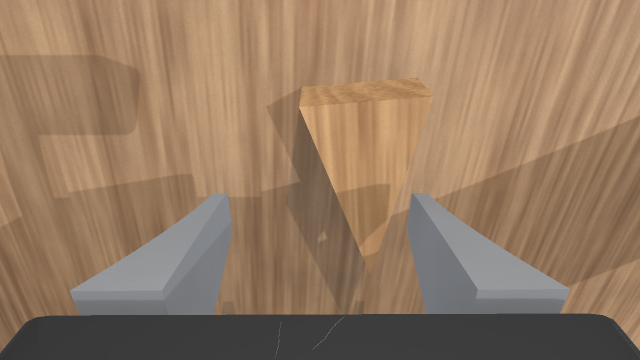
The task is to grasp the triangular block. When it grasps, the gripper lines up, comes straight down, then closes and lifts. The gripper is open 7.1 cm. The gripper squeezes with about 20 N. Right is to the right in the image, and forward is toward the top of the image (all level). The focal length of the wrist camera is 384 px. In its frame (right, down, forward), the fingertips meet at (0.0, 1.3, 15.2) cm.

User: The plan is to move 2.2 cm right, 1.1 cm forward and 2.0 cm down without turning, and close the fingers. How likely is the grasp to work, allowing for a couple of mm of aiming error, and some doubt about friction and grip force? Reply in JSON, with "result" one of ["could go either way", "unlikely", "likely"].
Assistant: {"result": "could go either way"}

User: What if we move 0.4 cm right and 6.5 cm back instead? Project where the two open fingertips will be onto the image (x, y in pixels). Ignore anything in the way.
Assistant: (253, 325) and (401, 324)

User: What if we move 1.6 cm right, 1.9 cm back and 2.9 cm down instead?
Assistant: (278, 211) and (424, 210)
